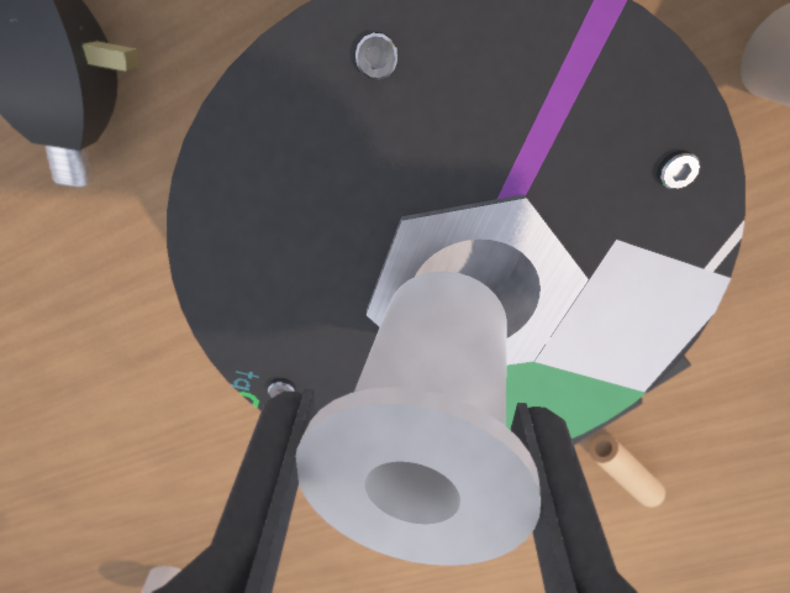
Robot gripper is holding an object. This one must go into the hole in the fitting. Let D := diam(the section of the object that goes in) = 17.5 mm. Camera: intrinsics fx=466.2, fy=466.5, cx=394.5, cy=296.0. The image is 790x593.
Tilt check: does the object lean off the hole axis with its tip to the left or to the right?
Right
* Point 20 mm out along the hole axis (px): [497, 393]

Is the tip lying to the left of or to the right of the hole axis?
Left

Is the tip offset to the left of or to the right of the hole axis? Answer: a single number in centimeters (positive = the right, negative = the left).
-0.5
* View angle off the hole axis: 35°
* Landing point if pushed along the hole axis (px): [443, 305]
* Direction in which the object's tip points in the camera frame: [0.20, -0.52, 0.83]
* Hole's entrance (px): [474, 297]
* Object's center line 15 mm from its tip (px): [431, 395]

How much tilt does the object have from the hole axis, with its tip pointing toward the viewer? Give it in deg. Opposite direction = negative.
-4
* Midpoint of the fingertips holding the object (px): [413, 408]
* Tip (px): [445, 323]
